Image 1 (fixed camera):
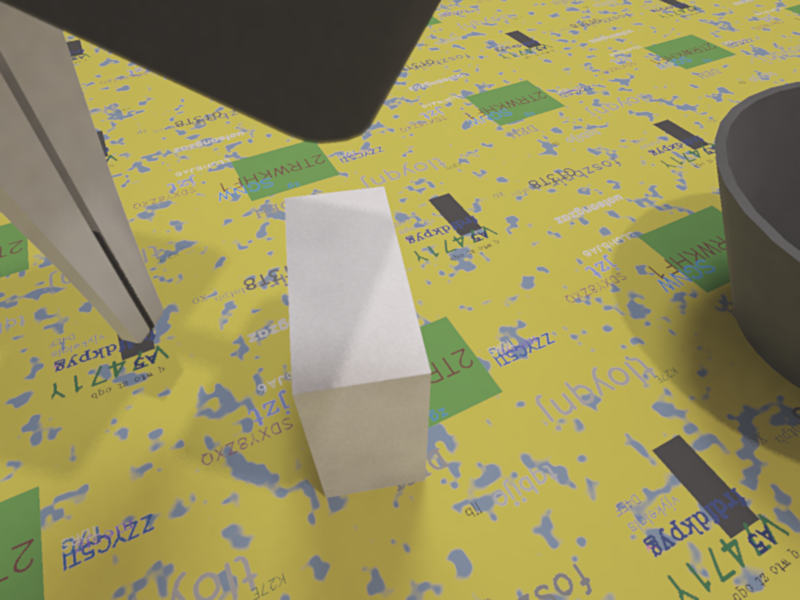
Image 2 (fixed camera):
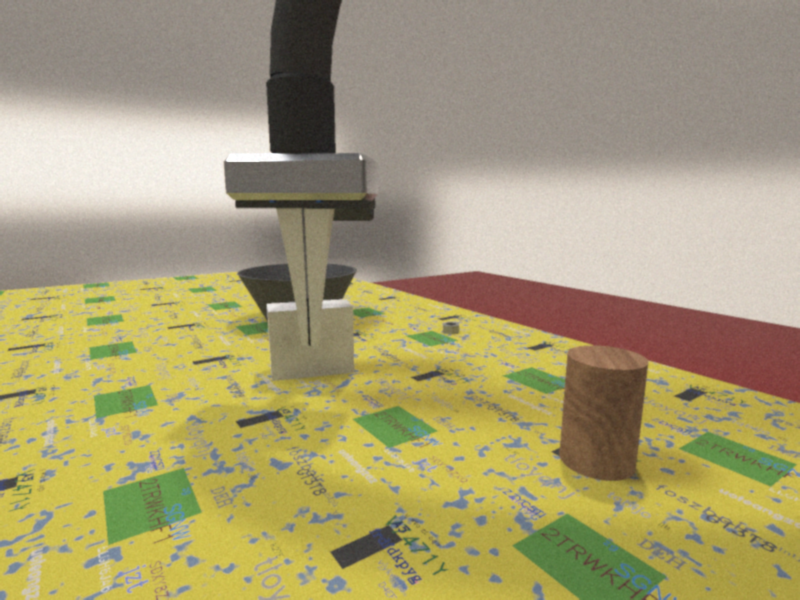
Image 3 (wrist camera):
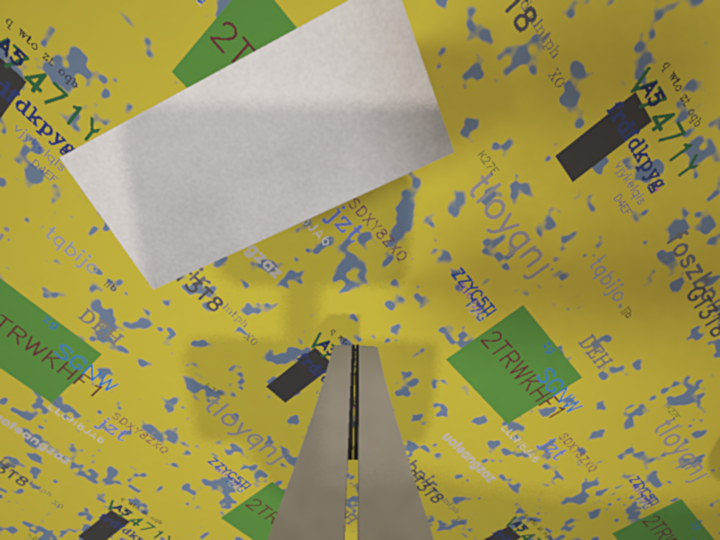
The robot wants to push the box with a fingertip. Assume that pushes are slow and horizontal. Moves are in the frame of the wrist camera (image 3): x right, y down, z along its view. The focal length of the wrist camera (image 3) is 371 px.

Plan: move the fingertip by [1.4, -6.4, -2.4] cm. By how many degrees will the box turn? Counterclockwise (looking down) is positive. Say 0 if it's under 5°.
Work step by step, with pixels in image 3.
The push goes from [355, 351] to [414, 102].
In image 3, it goes mostly up.
The center of mass is at [285, 147]. Projected to the push's height, it's at [275, 150].
The push's line passes right of the center of mass.
Pushing up, right of the center of mass, turns it counterclockwise.
Answer: 22
